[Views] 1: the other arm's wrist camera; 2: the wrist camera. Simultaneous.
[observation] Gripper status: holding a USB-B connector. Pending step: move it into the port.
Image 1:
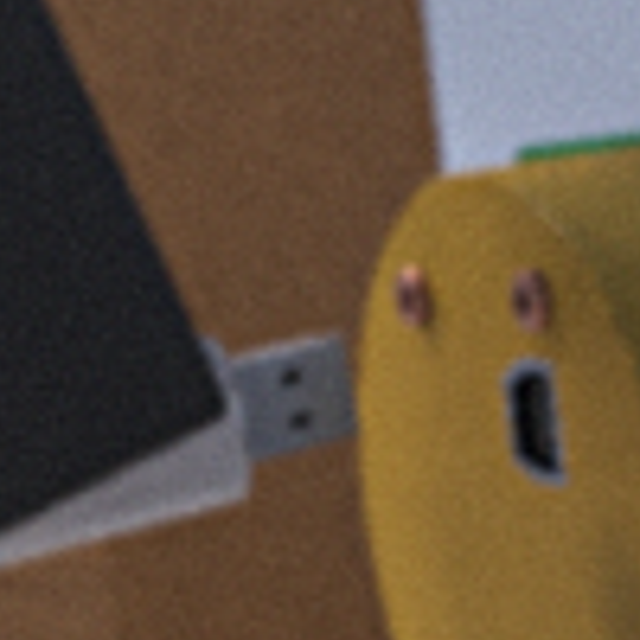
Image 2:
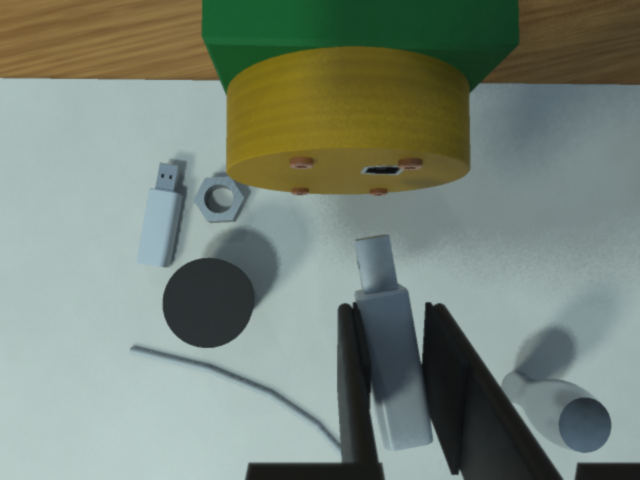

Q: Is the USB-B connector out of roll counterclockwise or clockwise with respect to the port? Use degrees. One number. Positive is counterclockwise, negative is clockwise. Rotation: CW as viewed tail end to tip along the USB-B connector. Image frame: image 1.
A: +3
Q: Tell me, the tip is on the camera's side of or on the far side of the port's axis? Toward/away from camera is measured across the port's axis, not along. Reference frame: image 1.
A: far side
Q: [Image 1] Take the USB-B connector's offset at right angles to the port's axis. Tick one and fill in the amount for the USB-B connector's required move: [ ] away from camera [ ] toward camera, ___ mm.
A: Toward camera, 3 mm
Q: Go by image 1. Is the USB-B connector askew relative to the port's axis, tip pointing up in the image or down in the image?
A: up
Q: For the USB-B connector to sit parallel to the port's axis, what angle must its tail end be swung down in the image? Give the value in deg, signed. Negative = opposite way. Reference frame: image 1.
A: -4
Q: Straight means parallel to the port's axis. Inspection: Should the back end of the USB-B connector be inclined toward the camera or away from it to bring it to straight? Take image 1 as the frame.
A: The back end should be inclined 10° away from the camera.
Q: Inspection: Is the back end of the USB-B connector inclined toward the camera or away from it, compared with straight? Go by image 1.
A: The back end is inclined 10° toward the camera.
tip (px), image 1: (329, 386)
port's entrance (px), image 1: (533, 421)
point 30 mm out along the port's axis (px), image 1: (196, 479)
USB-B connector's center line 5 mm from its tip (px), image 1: (278, 399)
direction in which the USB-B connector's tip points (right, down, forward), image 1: [0.79, -0.18, 0.59]
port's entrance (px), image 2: (382, 170)
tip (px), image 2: (370, 236)
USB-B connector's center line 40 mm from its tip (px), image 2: (401, 412)
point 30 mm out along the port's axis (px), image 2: (383, 297)
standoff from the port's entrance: 16 mm
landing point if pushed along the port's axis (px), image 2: (369, 165)
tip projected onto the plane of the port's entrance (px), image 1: (505, 357)
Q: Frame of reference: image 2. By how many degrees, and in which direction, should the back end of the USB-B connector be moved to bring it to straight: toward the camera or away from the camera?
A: 5°, toward the camera
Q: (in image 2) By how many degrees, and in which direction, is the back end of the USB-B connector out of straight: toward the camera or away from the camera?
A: 5°, away from the camera
